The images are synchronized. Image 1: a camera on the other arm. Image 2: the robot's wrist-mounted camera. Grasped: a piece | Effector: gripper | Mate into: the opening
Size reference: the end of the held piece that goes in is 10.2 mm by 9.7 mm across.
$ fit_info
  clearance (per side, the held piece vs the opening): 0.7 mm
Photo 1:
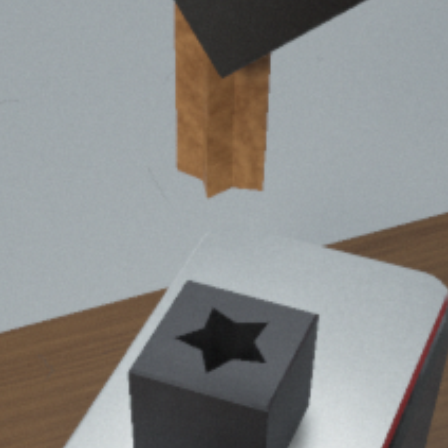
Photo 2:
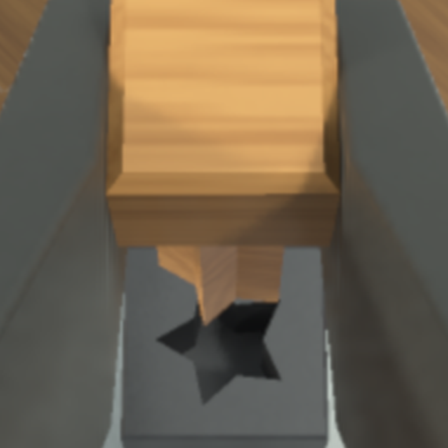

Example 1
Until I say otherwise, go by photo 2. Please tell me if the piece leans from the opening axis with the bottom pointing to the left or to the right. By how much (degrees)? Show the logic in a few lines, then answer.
Bottom at [224, 265]
30 mm back along its center line: [223, 136]
If it were straight, that would be at [225, 134]
The difference has a component of 1.6 px to the left
At about 15.38 px/mm, that's 1.6 / 15.38 = 0.1 mm
Its upper end leans asin(0.1 / 30) = 0° that way
So: 0°
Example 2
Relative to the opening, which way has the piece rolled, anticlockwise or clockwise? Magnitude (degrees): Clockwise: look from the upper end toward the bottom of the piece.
0°
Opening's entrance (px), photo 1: [225, 340]
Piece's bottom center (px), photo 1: [225, 172]
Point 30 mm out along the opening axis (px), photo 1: [230, 116]
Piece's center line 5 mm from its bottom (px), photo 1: [226, 129]
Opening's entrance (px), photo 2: [224, 339]
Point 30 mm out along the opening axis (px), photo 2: [225, 248]
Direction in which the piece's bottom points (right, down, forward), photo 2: [0.00, 0.37, 0.93]
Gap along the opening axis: 23.5 mm
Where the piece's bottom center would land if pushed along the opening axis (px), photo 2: [224, 334]
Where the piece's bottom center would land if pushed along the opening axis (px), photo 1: [221, 339]
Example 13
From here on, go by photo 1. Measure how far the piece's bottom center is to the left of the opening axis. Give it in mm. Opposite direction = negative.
0.5
